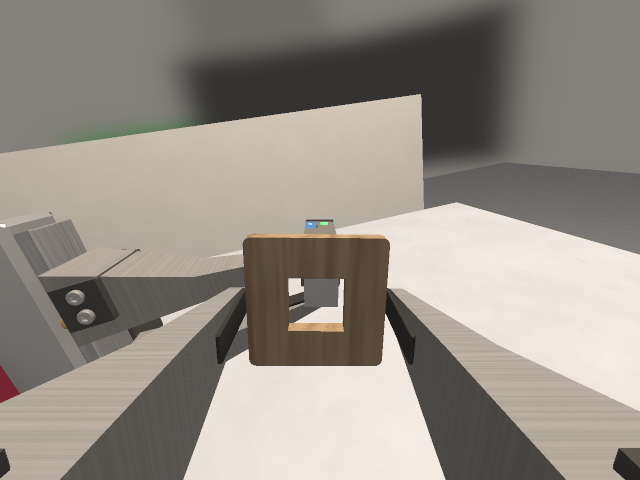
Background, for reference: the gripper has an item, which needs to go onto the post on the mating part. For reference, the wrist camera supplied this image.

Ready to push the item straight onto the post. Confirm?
Yes. It's lined up and straight, so guide it straight on.
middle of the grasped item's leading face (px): x=316, y=298
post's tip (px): x=321, y=291
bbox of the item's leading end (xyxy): [246, 233, 386, 356]
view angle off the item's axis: 26°
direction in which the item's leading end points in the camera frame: [-0.01, -0.25, 0.97]
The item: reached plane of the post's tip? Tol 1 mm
no
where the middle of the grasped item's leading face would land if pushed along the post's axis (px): x=316, y=287
